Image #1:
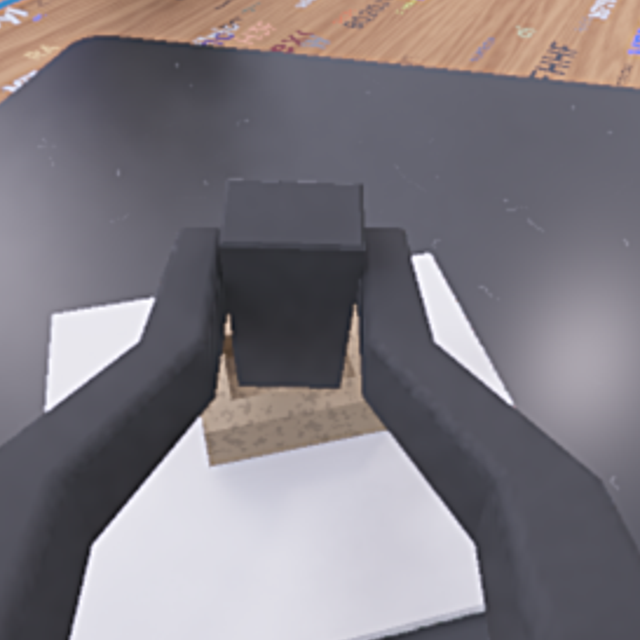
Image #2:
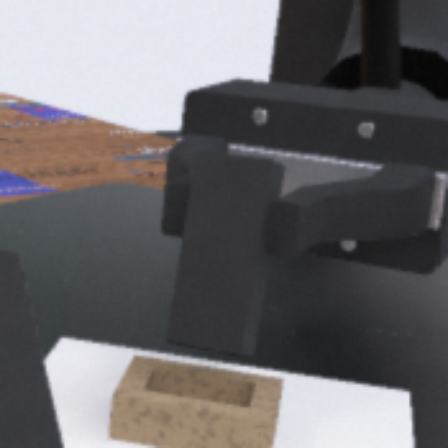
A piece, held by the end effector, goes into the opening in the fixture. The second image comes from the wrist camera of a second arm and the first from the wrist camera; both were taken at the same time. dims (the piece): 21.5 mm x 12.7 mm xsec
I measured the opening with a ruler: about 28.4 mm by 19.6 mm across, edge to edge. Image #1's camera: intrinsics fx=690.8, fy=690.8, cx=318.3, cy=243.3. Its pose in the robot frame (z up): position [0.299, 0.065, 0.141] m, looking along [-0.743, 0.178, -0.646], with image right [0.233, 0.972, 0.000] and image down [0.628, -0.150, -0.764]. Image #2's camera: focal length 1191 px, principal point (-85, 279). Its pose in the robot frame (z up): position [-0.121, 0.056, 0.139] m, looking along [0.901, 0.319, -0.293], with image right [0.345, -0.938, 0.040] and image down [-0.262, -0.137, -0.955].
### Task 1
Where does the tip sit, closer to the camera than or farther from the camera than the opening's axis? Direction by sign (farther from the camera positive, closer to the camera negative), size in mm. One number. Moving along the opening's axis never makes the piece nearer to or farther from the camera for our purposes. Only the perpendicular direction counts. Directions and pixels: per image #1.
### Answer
-9
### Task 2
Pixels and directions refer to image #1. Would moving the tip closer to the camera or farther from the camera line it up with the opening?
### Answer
farther
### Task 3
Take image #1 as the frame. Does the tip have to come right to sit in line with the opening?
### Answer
no
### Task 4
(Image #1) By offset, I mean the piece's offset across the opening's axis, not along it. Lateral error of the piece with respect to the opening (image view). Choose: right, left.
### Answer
Right
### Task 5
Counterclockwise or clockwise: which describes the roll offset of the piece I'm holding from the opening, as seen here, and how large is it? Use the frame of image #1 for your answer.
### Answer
Clockwise, 13.5°.
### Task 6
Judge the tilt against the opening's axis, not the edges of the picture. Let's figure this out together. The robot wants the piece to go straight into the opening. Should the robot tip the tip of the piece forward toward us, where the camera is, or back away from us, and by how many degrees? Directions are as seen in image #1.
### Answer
Forward toward us, 16.0 degrees.
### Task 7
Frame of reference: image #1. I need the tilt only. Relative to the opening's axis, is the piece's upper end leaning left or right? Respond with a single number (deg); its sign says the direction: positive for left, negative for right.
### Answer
-1.4
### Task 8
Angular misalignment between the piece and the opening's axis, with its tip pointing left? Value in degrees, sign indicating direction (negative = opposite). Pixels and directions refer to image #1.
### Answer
1.4
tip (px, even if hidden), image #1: (290, 361)
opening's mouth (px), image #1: (286, 355)
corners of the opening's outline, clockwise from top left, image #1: (219, 335), (334, 315), (356, 376), (231, 400)
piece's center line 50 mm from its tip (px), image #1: (293, 228)
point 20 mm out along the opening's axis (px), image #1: (283, 293)
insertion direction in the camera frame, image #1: [0.00, 0.76, 0.65]
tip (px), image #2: (209, 349)
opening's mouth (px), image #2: (200, 386)
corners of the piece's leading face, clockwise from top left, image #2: (168, 343), (181, 343), (250, 356), (238, 356)
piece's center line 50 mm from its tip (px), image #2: (238, 172)
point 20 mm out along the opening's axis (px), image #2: (208, 317)
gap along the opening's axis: 8 mm
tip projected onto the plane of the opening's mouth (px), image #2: (206, 376)
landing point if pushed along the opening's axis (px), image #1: (291, 384)
